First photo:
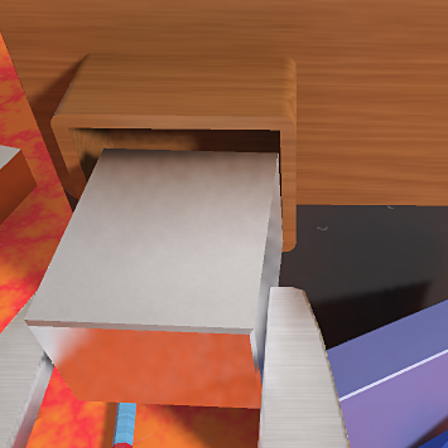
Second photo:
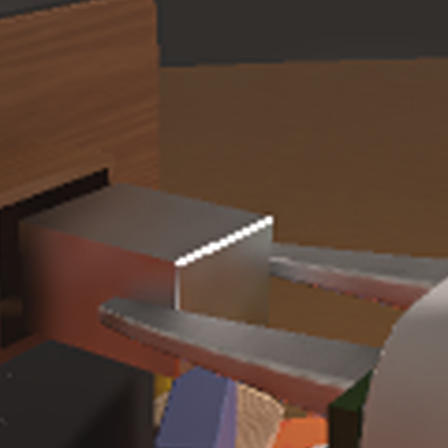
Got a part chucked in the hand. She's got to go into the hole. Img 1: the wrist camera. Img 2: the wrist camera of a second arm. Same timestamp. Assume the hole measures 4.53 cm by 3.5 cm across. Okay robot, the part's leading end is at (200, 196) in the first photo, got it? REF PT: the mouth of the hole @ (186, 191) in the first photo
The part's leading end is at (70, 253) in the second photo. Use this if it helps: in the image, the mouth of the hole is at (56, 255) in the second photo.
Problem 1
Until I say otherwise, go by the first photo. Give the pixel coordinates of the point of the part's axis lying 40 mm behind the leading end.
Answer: (163, 338)

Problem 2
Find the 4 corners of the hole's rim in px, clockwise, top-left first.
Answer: (67, 127), (280, 130), (282, 243), (108, 242)

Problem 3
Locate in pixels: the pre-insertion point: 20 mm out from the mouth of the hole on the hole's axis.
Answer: (173, 252)

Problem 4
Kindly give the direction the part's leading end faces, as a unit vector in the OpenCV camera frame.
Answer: [0.05, -0.76, 0.65]

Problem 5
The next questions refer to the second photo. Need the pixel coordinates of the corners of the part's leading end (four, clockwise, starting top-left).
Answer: (18, 222), (116, 184), (117, 280), (22, 325)

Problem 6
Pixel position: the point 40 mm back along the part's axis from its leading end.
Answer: (202, 289)

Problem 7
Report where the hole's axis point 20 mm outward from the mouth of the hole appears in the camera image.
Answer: (122, 269)

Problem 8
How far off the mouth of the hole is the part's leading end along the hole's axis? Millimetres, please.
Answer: 1.5 mm

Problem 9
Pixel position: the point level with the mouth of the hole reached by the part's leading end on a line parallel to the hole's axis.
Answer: (65, 252)

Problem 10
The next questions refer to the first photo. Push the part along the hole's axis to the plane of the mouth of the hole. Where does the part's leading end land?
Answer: (201, 191)

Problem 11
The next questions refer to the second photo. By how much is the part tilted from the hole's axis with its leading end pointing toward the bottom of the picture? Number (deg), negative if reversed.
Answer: -2.6

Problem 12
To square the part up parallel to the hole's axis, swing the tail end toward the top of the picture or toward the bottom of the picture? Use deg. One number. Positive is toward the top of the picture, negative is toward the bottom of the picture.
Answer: +2.6

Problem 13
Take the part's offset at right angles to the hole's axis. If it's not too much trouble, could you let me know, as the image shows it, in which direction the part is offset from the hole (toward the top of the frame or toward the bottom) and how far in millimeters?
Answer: Toward the top of the frame, 1.3 mm

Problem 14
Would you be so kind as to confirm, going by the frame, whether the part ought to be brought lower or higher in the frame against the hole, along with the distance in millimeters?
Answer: Lower, 1.3 mm

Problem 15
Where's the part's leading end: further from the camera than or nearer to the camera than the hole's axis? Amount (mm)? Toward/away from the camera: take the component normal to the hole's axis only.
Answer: Further, 3.3 mm

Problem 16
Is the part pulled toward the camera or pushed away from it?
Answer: pushed

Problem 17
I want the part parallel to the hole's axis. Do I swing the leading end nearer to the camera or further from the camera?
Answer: Nearer

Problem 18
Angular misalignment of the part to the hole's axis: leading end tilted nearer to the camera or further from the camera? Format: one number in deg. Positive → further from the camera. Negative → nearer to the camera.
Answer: +2.6

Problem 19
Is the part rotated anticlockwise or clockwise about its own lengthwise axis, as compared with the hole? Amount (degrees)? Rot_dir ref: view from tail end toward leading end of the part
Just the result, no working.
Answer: Anticlockwise, 1.2°

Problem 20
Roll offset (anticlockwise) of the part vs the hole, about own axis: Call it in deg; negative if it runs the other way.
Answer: +1.2
